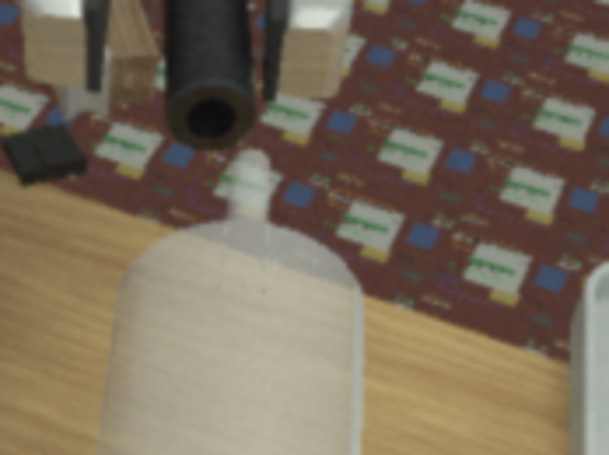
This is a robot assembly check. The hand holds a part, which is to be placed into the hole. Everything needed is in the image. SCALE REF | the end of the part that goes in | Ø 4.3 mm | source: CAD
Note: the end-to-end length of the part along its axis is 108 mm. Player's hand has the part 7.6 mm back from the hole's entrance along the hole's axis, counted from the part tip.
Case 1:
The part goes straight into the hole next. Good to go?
Not yet. Swing the part's tail end 6° to the right, pivoting on its leading end. Shift the part 3.6 mm to the left and 1.0 mm further from the camera. Then slide it straight in.
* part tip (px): [251, 163]
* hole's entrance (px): [210, 119]
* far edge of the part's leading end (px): [251, 177]
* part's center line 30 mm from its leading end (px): [231, 411]
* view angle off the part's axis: 42°
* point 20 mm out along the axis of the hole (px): [217, 271]
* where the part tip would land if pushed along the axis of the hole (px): [247, 107]
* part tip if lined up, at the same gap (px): [213, 174]
